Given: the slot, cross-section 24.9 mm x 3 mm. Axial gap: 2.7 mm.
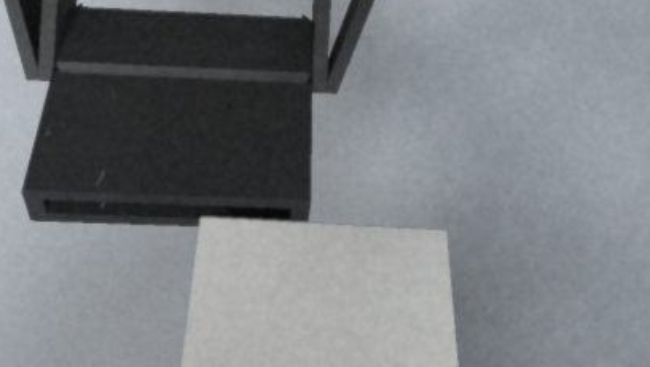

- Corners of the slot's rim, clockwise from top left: [42, 199], [291, 208], [290, 221], [46, 213]
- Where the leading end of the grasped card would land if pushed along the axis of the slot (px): [323, 201]

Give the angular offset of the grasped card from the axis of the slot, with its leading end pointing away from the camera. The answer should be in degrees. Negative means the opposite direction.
2
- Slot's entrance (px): [168, 210]

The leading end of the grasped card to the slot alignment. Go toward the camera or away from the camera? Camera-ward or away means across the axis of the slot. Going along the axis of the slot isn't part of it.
Away

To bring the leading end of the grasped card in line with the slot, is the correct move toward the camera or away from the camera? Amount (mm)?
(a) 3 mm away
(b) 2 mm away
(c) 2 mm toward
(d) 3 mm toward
a
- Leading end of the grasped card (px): [323, 227]
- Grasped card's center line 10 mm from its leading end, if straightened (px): [323, 333]

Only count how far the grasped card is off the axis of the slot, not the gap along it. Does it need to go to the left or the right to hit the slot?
left

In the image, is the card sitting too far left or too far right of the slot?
Right
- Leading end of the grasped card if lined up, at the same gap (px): [165, 236]
